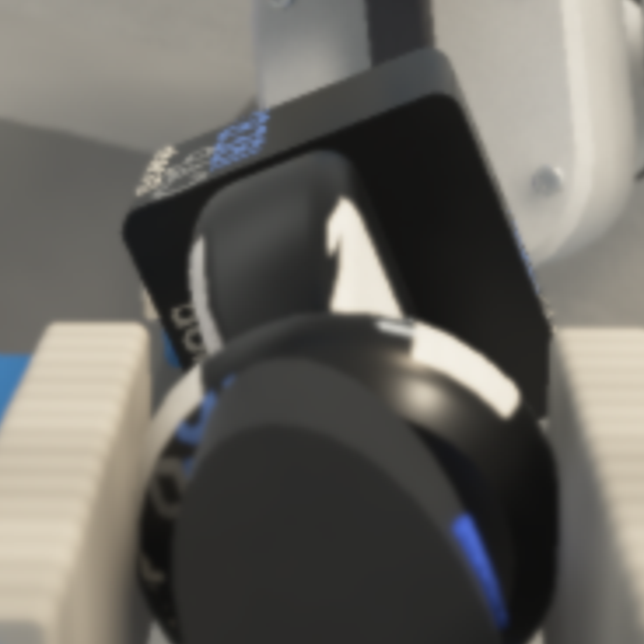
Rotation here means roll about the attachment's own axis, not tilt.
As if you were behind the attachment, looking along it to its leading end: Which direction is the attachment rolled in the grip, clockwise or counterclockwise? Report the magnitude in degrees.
counterclockwise, 23°

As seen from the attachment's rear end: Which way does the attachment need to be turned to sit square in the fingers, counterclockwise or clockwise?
clockwise

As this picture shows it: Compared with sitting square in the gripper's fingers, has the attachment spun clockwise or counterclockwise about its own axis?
counterclockwise
